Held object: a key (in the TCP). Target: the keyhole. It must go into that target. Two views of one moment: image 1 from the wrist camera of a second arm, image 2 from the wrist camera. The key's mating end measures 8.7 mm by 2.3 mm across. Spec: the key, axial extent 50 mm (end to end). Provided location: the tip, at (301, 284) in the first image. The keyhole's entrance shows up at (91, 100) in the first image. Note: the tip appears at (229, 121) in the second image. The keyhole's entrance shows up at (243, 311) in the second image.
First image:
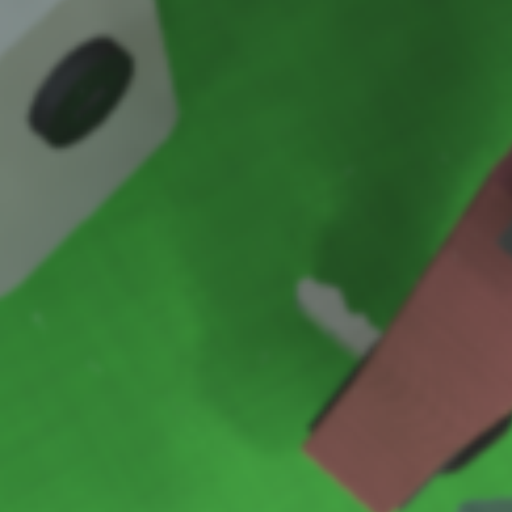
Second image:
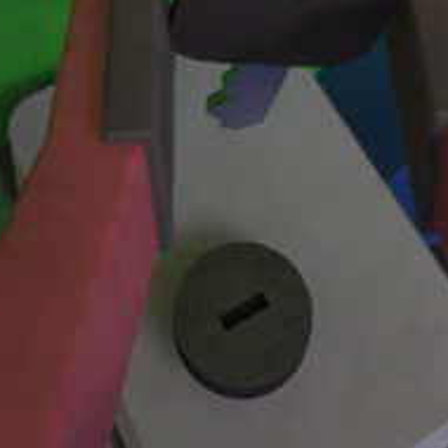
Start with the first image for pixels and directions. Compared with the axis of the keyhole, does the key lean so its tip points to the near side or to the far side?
Far side
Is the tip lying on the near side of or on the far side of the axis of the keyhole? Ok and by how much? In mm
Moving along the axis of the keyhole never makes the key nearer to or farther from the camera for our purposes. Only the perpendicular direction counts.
Far side, 8 mm
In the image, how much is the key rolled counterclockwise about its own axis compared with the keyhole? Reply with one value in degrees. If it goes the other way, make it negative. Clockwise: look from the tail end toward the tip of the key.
-27
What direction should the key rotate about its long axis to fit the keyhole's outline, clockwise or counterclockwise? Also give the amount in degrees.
Counterclockwise, 27°
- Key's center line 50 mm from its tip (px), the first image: (486, 446)
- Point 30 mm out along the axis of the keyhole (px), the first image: (197, 192)
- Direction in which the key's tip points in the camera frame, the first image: [-0.70, -0.58, 0.41]
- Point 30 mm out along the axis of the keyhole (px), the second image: (254, 240)
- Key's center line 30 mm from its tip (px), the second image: (270, 32)
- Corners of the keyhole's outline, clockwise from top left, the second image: (217, 317), (261, 291), (269, 305), (225, 332)
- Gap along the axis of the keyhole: 57 mm
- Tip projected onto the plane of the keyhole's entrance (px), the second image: (213, 275)
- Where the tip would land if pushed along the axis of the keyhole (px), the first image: (103, 111)
